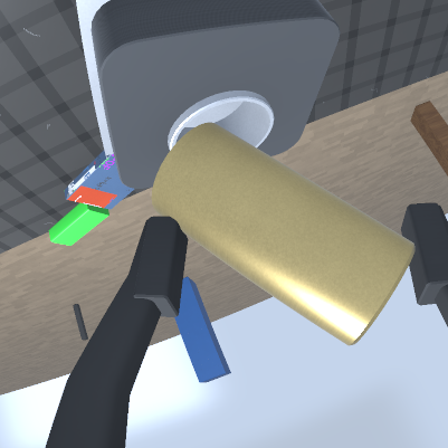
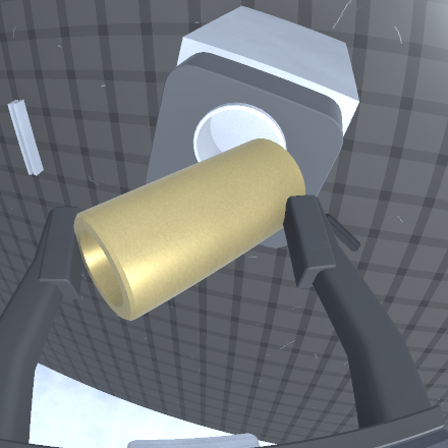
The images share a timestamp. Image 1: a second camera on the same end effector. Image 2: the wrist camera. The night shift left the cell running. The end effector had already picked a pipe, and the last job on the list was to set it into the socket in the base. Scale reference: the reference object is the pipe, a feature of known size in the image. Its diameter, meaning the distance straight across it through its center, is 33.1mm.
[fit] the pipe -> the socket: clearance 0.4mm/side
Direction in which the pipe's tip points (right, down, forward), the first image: [-0.82, -0.50, 0.27]
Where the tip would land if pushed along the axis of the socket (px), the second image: [273, 167]
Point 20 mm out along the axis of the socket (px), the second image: [224, 176]
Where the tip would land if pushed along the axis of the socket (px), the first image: [180, 144]
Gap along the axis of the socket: 10.5 mm

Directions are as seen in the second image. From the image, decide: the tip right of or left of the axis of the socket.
Right

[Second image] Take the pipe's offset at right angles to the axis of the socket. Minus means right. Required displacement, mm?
15.2 mm
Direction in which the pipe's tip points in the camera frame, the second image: [0.80, -0.34, 0.50]
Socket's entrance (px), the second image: [237, 150]
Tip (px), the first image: [189, 170]
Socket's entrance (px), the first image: [223, 136]
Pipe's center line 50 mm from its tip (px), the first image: [327, 260]
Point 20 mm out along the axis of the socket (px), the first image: [245, 185]

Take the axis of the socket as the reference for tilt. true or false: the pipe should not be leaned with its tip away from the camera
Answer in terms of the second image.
false

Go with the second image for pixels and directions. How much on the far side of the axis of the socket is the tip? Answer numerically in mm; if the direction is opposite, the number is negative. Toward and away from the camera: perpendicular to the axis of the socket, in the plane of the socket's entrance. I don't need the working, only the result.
1.4
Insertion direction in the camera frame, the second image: [0.37, -0.50, 0.78]
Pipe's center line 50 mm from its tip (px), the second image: [155, 241]
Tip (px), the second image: [268, 182]

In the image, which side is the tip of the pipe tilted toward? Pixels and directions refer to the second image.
Right

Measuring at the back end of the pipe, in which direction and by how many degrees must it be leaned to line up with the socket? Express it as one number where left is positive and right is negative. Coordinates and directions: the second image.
-30°
